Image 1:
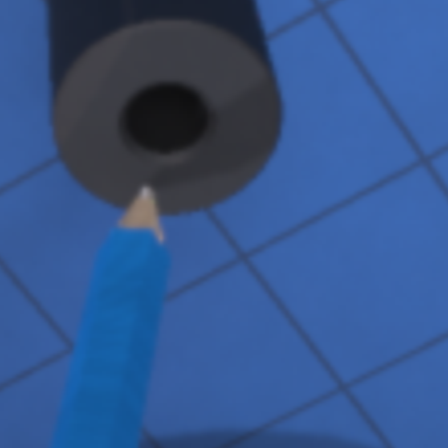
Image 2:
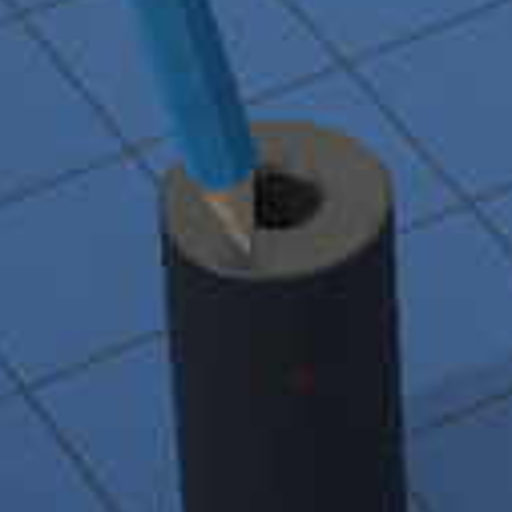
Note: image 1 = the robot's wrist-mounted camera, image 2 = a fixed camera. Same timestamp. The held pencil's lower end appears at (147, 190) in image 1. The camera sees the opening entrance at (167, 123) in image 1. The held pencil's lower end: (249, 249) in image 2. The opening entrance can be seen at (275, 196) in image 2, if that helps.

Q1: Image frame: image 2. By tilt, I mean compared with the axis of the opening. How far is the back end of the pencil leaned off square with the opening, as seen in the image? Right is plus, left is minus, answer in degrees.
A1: -11°
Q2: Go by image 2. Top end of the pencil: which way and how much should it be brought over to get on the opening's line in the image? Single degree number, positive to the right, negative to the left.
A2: 11°
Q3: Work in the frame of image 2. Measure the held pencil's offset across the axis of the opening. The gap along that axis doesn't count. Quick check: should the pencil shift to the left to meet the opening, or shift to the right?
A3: It should shift to the right.
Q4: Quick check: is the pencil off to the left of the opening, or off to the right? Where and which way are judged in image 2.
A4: It's off to the left.
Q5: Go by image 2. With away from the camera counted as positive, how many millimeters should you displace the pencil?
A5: 7.6 mm
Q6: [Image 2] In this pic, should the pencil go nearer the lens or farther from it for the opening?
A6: Farther
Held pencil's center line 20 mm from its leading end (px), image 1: (122, 312)
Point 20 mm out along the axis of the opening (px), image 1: (185, 242)
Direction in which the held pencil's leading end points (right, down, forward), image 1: [0.19, -0.49, 0.85]
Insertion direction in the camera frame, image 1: [0.00, -0.49, 0.87]
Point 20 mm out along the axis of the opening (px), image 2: (265, 39)
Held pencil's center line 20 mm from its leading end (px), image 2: (199, 95)
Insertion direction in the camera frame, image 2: [0.04, 0.79, 0.61]
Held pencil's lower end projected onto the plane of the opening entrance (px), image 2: (249, 251)
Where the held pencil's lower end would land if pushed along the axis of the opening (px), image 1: (147, 189)
